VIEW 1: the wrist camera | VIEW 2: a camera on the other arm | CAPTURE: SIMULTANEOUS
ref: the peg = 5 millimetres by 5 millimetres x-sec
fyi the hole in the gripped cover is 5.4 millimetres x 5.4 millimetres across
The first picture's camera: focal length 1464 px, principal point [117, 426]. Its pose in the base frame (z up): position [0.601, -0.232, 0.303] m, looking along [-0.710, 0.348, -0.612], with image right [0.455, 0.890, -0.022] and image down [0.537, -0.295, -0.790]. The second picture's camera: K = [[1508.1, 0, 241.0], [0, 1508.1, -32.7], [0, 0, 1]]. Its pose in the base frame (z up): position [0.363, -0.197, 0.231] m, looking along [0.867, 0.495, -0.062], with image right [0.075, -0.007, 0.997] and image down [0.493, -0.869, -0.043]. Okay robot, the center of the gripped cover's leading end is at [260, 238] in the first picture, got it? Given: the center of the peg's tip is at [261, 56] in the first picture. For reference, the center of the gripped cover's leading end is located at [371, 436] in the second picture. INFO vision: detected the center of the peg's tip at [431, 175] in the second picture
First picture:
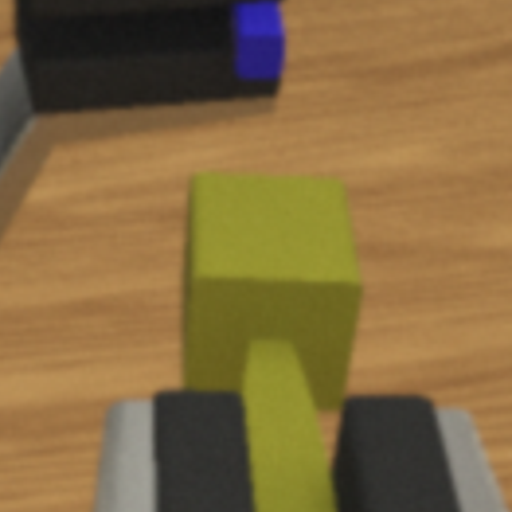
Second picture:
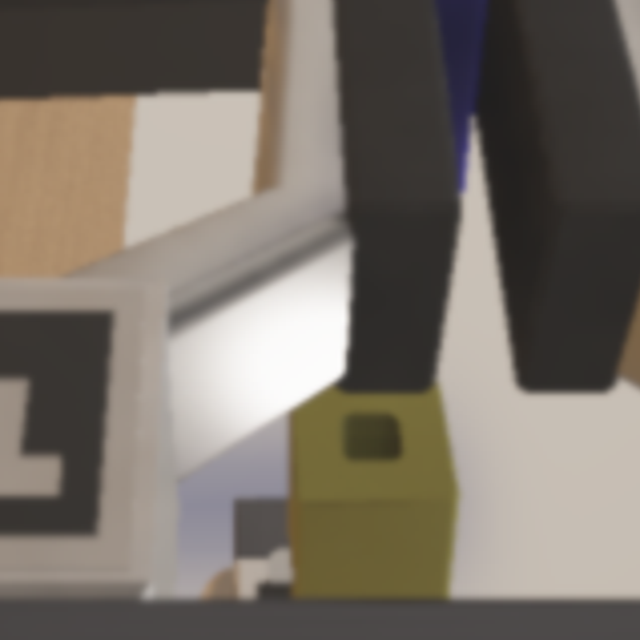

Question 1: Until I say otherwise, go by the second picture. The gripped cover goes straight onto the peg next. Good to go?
Not yet. Move the gripped cover 3.3 mm to the right and 2.4 mm further from the camera. Then guide it straight on.

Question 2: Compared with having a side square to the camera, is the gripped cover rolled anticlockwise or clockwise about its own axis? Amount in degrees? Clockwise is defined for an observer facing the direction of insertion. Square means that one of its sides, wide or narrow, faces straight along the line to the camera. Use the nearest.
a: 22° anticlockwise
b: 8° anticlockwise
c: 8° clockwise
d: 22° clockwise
c
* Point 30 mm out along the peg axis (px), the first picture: [285, 213]
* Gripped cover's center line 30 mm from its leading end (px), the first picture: [279, 454]
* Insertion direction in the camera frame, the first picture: [0.00, -0.67, 0.75]
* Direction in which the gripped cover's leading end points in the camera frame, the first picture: [0.02, -0.66, 0.75]
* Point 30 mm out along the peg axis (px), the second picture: [408, 428]
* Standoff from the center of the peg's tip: 28.8 mm
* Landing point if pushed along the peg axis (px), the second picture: [388, 191]
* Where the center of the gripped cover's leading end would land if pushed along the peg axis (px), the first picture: [240, 86]

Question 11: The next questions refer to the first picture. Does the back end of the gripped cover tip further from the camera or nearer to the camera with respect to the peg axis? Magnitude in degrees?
Nearer, 1°
